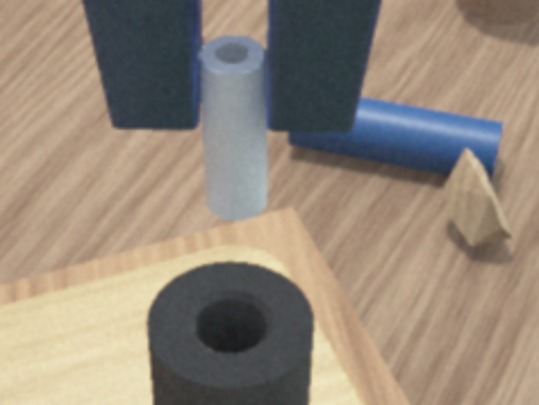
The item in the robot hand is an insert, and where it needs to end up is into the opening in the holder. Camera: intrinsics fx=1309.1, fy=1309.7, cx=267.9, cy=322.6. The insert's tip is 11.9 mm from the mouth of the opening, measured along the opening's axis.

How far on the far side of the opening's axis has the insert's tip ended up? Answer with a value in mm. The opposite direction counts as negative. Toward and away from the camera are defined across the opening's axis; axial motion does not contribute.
9.1
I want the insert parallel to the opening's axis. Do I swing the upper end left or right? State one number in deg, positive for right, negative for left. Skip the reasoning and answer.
1.1
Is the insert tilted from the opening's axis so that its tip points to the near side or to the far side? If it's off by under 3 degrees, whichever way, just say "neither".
neither
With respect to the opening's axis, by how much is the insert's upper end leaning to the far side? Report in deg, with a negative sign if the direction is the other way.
2.0
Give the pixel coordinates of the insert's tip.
[236, 200]
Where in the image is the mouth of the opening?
[230, 321]
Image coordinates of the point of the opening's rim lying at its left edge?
[194, 321]
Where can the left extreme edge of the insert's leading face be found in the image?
[205, 200]
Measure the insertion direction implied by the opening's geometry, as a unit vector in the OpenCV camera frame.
[-0.02, 0.66, 0.75]
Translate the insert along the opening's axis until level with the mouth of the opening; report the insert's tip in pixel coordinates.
[236, 268]
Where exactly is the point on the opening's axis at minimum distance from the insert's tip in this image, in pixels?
[230, 254]
